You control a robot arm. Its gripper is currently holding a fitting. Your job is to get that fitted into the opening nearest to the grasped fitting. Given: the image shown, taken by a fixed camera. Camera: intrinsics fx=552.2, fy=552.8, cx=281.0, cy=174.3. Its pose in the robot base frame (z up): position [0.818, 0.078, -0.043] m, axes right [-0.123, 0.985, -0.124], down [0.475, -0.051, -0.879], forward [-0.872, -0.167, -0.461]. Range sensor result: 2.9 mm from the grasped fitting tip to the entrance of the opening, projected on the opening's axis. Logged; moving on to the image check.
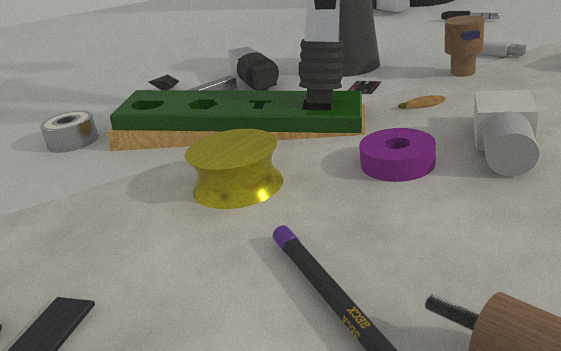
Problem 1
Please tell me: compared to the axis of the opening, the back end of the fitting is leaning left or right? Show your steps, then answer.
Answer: Leading end at [319, 101]
50 mm back along its center line: [322, 23]
If it were straight, that would be at [319, 25]
The difference has a component of 4.0 px right
At about 1.58 px/mm, that's 4.0 / 1.58 = 2.5 mm
Its back end leans asin(2.5 / 50) = 3° that way, so its leading end points left
=> Right
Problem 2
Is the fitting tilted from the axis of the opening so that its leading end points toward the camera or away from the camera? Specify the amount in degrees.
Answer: 9° toward
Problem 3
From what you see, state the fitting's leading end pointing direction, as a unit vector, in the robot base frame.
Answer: [0.17, -0.12, -0.98]
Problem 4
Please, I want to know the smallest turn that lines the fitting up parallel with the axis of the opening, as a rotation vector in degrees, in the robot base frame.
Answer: [2, 10, -1]
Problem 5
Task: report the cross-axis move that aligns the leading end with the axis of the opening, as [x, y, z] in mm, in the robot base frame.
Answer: [-0.4, -1.9, 0.2]
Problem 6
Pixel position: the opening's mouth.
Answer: [317, 104]
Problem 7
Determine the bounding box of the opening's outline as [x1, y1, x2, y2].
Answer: [301, 99, 331, 110]
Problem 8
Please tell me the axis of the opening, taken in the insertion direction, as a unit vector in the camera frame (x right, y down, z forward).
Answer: [0.04, 0.88, 0.47]
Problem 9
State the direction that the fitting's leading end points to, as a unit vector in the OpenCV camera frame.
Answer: [-0.02, 0.94, 0.33]
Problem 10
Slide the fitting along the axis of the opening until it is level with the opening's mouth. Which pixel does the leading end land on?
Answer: [319, 105]
